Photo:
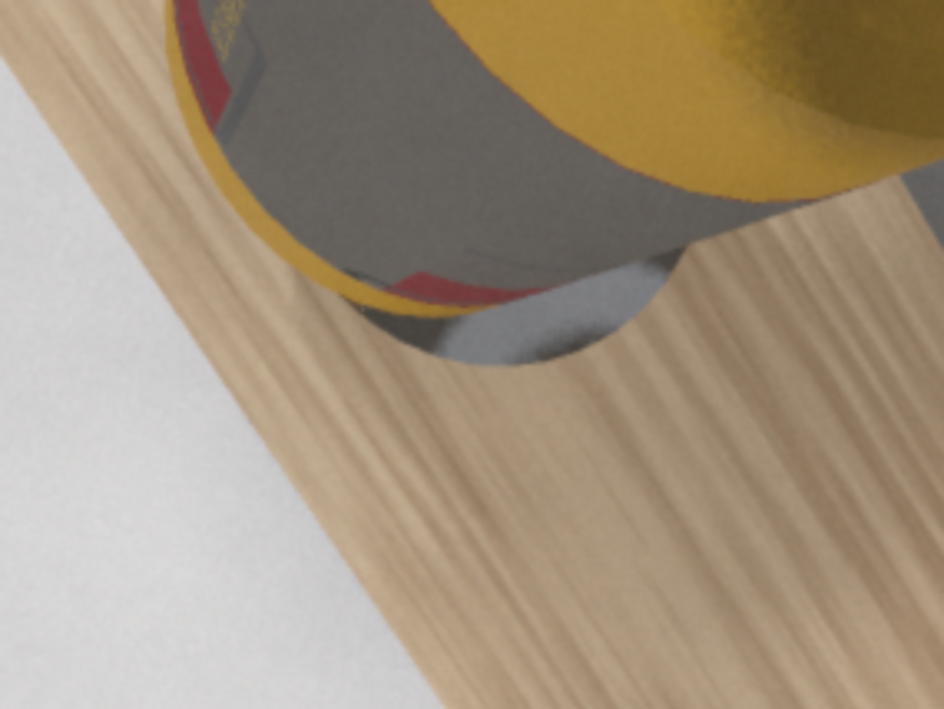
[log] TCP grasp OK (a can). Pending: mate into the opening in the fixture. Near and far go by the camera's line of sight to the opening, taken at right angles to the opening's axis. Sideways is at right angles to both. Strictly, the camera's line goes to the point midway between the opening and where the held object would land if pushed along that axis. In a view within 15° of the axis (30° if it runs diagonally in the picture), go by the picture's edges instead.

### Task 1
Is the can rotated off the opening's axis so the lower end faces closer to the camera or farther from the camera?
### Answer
Farther
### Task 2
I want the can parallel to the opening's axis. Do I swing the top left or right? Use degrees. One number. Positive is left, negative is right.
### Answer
19
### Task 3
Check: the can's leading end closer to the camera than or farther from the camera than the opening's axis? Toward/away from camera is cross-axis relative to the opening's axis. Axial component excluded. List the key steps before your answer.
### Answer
Lower end at (405, 84), opening at (493, 146)
Gap along the axis ≈ 10.3 mm
Pushed straight in, it lands at (430, 137)
Its miss has a component of 31.8 px farther from the camera
Scale that way ≈ 12.26 px/mm
Offset = 31.8 / 12.26 = 2.6 mm
Final answer: Farther
